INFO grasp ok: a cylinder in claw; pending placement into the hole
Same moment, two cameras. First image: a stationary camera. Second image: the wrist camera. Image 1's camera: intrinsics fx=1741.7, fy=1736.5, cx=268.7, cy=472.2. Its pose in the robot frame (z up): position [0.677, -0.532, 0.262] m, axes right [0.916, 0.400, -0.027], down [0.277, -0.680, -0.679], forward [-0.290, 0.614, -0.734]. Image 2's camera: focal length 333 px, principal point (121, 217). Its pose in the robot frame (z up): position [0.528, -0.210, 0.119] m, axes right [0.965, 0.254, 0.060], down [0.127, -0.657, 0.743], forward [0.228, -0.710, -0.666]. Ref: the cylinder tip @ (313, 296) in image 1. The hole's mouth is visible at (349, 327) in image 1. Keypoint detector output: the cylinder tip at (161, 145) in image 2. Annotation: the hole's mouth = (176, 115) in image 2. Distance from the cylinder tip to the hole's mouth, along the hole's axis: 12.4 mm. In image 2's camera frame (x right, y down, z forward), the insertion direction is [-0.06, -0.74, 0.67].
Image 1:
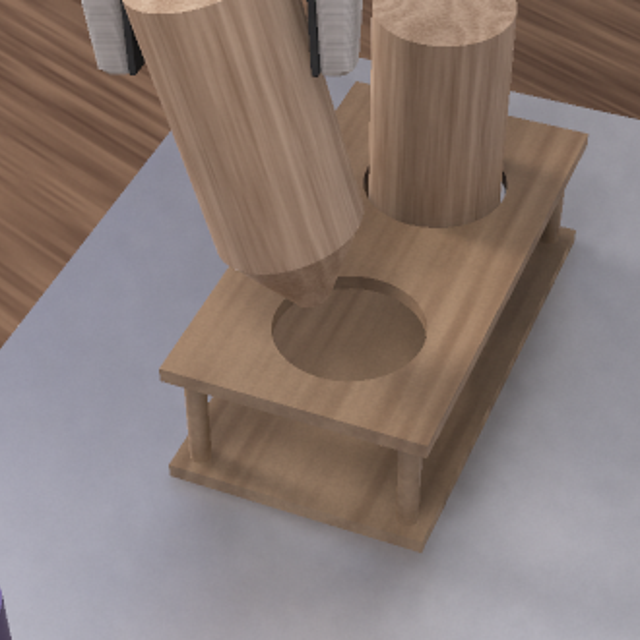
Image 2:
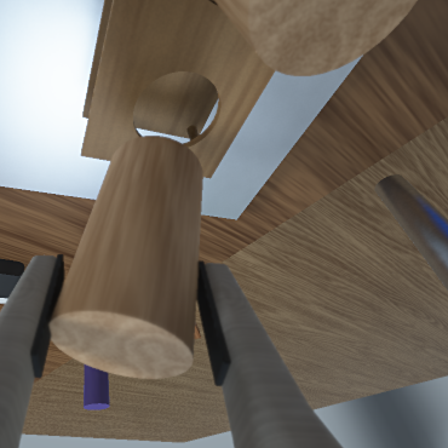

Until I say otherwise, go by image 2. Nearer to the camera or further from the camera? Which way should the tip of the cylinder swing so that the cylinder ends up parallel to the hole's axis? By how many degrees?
Nearer, 7°

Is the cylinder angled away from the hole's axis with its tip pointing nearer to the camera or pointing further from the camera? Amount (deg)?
Further, 7°

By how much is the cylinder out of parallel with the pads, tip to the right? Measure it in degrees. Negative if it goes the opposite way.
10

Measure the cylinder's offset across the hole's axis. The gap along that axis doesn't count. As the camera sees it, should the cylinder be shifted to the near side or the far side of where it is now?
the near side

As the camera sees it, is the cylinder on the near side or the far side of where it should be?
the far side

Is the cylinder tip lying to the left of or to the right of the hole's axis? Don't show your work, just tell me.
Left

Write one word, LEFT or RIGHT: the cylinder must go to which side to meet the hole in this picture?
RIGHT
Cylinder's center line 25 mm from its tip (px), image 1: (280, 201)
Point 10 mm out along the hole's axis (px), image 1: (349, 292)
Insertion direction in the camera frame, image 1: [0.03, 0.68, 0.73]
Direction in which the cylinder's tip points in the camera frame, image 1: [0.28, 0.70, 0.65]
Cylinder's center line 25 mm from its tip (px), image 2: (152, 188)
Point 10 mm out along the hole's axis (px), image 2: (181, 129)
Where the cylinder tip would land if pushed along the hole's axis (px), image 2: (157, 126)
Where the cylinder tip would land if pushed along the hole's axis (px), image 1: (313, 339)

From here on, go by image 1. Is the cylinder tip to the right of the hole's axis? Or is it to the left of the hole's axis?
Left

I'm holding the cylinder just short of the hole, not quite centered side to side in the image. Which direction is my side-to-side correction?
Rightward.
